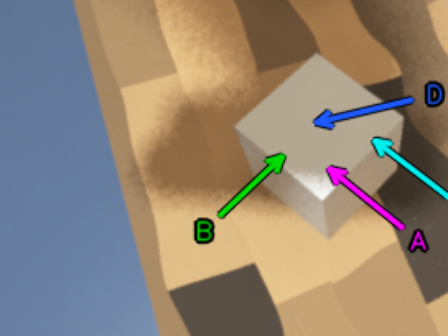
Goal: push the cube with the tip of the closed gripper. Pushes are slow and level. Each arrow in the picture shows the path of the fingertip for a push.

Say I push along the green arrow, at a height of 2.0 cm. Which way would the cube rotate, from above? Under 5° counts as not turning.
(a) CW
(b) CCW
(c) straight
a
